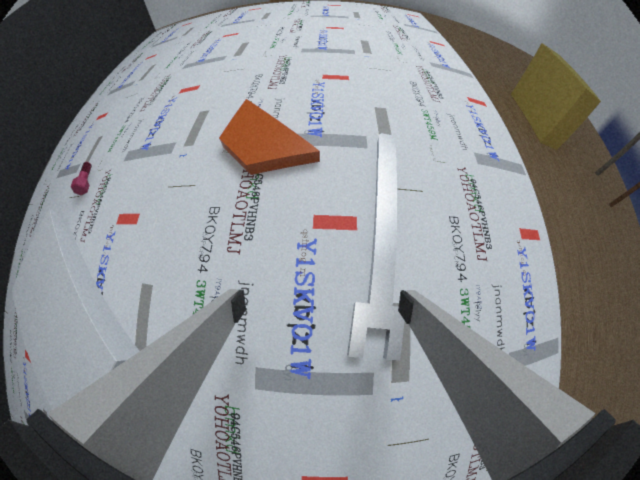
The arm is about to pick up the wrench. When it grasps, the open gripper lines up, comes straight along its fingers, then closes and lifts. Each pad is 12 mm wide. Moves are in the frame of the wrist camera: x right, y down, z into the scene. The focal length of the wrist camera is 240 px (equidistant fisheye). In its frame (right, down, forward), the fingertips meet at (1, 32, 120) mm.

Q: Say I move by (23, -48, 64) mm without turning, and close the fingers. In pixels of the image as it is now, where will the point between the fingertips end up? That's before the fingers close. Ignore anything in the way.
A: (350, 218)

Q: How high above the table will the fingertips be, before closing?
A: 8 mm

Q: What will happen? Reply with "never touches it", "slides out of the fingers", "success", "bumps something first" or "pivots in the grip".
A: success
